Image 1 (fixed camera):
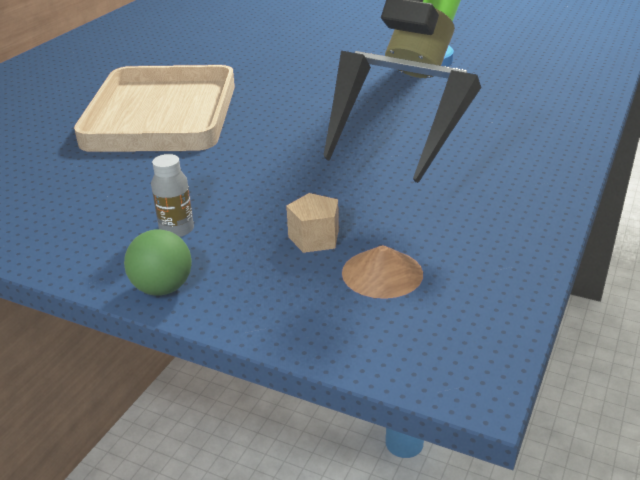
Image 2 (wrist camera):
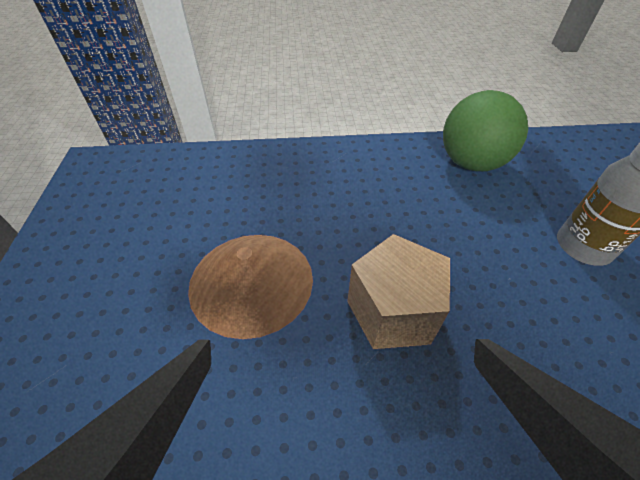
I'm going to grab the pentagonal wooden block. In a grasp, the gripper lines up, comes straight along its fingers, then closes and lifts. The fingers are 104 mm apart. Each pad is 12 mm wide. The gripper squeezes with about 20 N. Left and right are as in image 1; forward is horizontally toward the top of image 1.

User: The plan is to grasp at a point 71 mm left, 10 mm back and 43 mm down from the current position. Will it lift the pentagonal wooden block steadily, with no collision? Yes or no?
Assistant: Yes
